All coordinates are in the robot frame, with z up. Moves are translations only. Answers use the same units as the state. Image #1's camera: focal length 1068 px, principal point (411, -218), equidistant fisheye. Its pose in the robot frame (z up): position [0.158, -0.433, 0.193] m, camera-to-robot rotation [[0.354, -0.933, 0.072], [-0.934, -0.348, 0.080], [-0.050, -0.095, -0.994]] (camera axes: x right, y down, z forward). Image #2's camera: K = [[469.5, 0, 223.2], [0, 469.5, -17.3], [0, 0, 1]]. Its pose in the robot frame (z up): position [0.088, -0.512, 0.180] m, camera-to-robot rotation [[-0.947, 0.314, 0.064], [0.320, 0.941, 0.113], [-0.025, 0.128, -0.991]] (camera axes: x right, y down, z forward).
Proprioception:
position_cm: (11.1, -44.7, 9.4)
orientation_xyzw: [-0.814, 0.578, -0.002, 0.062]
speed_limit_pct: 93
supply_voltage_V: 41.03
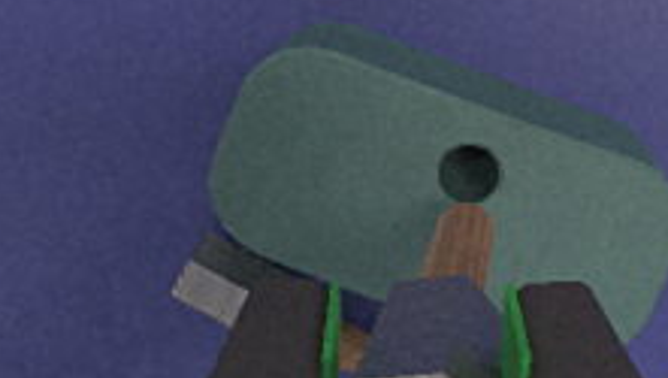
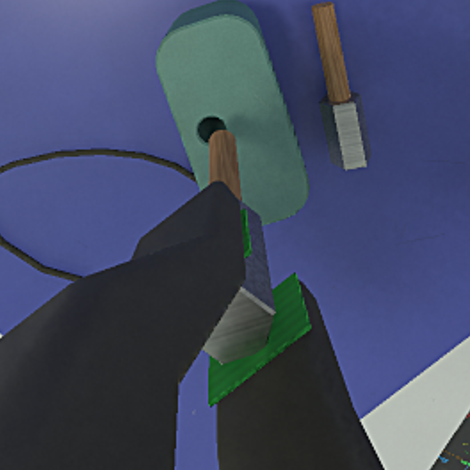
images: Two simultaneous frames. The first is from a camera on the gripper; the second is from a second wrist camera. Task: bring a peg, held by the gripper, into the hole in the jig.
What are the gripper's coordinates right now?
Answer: (11.1, -44.7, 9.4)
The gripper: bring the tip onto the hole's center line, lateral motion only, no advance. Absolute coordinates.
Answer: (11.5, -44.6, 9.4)
